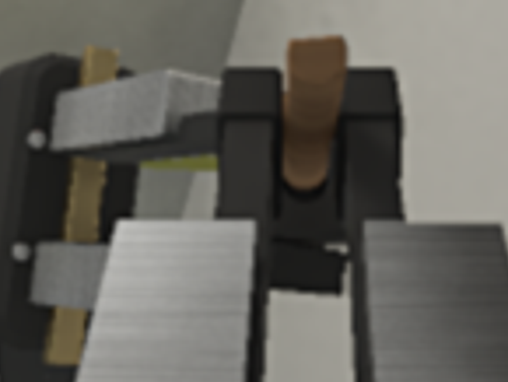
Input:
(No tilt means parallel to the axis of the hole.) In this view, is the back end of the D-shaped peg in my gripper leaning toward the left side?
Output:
No

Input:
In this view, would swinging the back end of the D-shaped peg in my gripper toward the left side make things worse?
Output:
No

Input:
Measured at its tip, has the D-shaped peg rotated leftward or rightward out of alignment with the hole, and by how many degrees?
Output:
Leftward, 2°

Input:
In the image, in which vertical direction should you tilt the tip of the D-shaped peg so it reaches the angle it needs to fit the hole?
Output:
Up

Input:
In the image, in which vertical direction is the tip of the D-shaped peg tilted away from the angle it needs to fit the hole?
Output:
Down

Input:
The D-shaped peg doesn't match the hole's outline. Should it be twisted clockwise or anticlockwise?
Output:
clockwise

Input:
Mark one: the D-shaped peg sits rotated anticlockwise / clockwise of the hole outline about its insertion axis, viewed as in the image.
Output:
anticlockwise

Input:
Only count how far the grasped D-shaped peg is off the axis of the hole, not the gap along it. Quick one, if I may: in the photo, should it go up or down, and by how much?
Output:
Up, 2.1 mm

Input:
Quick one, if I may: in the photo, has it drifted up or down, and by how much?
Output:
Down, 2.1 mm
